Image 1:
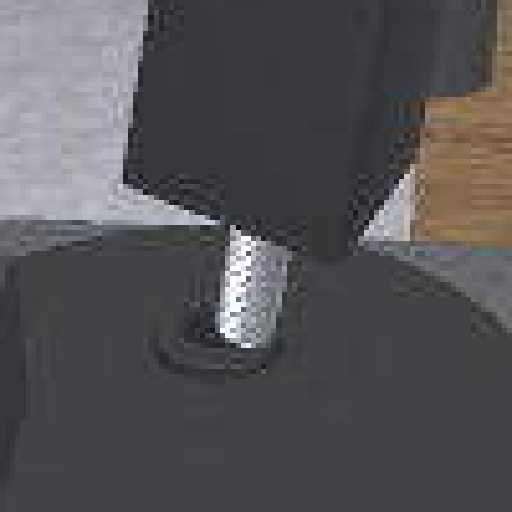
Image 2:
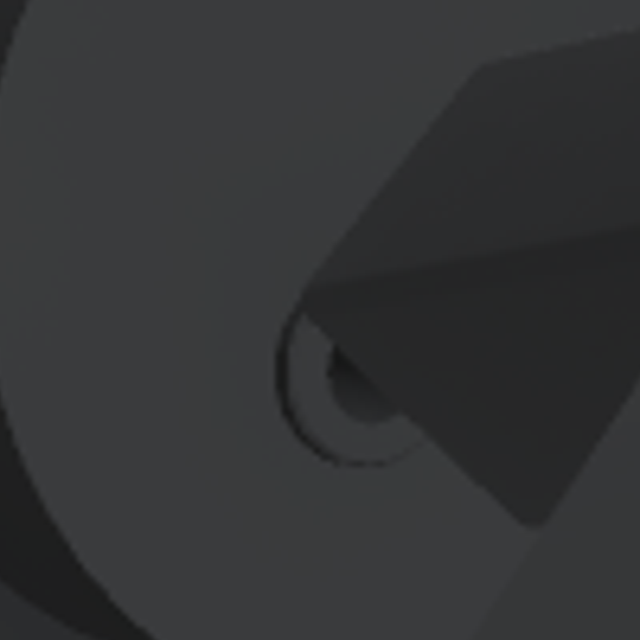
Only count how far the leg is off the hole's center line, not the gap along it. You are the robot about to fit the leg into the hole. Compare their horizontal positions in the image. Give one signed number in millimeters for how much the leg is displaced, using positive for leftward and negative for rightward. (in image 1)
-2.8 mm
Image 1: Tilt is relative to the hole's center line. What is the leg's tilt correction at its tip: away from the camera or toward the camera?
The tip needs 7° toward the camera.
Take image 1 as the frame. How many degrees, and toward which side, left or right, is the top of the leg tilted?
8 degrees, right
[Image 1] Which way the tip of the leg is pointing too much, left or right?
It points too much to the left.
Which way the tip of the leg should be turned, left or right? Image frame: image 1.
It should be turned to the right.
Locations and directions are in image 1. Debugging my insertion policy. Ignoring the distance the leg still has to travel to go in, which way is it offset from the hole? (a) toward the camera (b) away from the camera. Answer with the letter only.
a
